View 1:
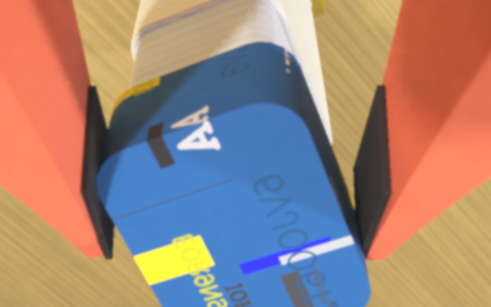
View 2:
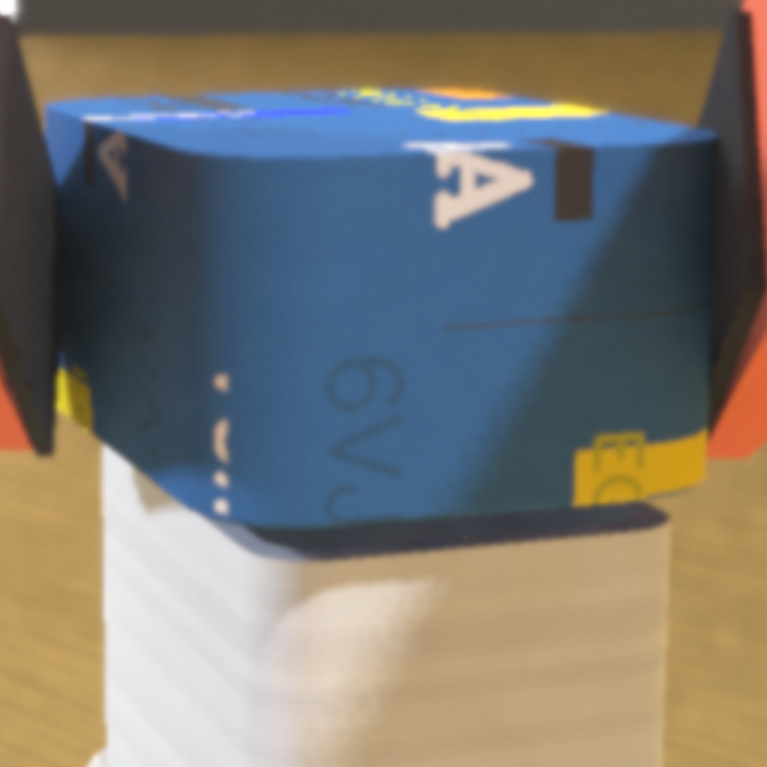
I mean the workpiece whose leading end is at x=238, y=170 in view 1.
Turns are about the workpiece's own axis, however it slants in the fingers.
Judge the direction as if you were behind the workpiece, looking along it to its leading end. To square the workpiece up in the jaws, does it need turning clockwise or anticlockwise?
Clockwise
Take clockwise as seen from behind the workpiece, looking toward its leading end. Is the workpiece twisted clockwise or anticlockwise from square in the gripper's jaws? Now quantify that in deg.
22 degrees anticlockwise
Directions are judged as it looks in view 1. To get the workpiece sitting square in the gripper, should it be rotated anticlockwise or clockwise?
Clockwise
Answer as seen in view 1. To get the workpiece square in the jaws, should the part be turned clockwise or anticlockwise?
Clockwise
